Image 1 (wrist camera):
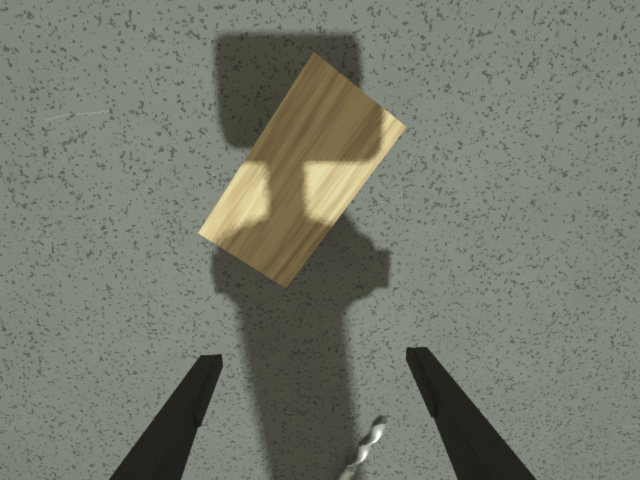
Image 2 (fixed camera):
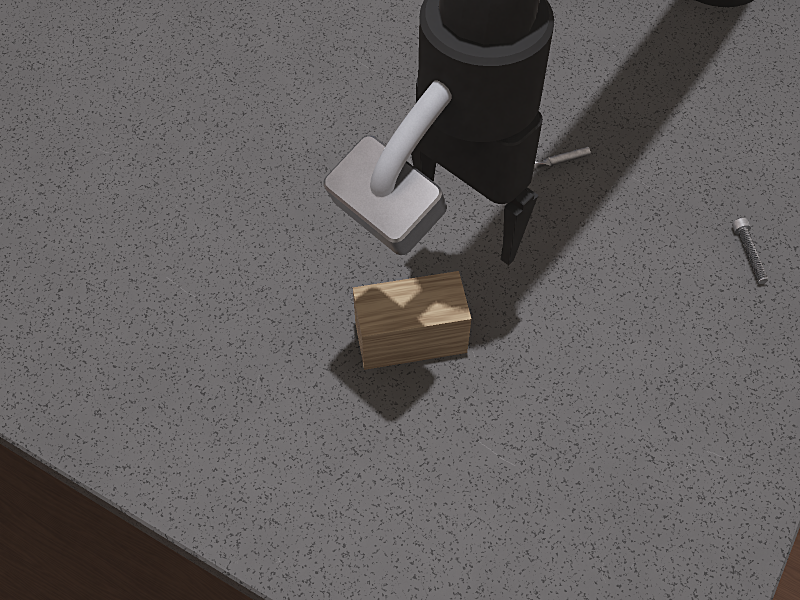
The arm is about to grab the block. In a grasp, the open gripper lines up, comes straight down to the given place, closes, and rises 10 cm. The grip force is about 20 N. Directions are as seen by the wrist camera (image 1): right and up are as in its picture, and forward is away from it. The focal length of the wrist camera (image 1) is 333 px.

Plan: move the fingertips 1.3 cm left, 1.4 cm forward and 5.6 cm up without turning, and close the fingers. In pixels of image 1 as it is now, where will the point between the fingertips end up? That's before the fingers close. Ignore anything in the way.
[282, 206]

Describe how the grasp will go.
It's held firmly, and lifts cleanly.

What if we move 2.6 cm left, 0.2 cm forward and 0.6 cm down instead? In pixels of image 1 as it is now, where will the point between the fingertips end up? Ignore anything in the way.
[244, 369]

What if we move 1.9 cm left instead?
[263, 356]
